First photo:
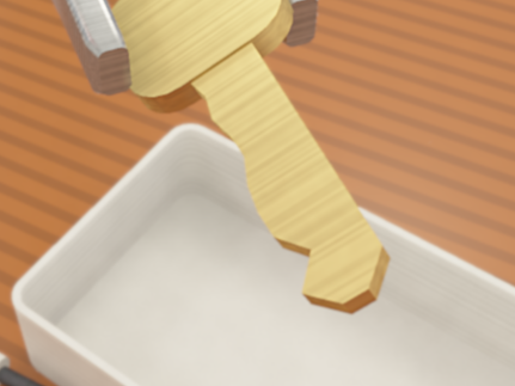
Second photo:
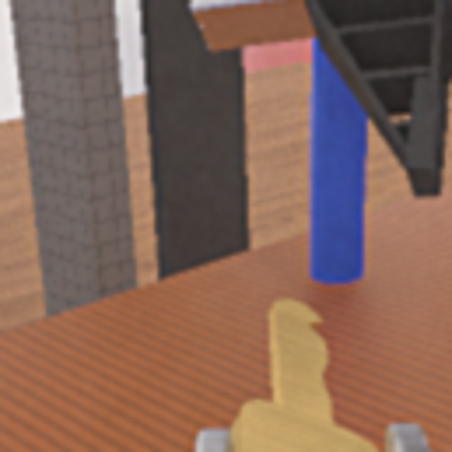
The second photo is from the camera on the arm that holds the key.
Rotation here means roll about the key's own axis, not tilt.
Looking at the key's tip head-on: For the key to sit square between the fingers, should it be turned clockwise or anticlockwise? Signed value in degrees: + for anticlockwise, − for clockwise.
-26
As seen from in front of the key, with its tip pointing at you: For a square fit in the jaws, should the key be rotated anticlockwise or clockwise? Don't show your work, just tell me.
Clockwise
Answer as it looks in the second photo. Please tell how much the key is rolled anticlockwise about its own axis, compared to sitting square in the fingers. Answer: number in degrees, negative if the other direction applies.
-26
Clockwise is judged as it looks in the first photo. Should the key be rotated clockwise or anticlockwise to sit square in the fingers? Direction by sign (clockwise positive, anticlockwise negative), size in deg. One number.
26
